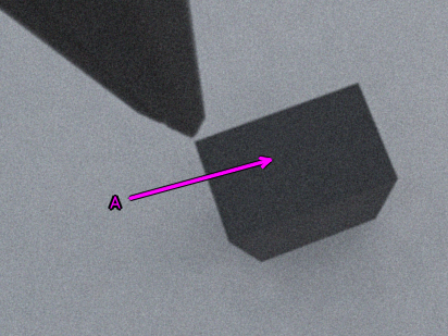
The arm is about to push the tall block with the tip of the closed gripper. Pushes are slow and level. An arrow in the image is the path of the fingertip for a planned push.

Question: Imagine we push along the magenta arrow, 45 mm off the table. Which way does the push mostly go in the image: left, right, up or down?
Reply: right

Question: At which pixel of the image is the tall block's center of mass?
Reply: [301, 187]

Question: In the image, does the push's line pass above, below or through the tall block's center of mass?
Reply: Above it

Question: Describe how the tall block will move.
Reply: It slides, and turns clockwise by about 15° (seen from above).
